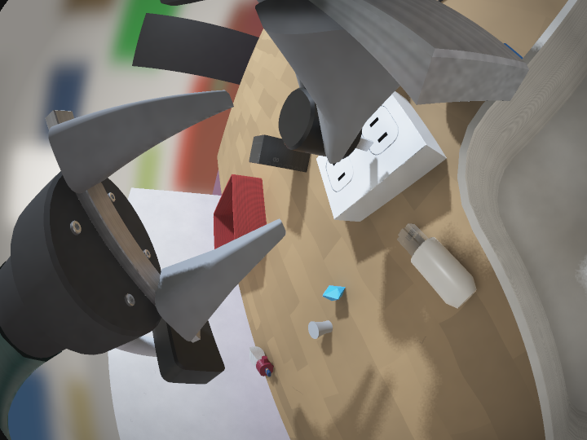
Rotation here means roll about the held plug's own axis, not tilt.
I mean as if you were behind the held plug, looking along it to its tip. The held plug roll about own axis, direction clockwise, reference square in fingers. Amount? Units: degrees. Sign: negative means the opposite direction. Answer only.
-9

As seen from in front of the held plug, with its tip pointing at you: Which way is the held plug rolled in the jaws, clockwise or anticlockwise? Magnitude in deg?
9° clockwise

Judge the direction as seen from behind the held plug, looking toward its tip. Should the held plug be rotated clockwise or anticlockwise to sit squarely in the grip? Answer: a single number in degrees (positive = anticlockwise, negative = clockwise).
-9
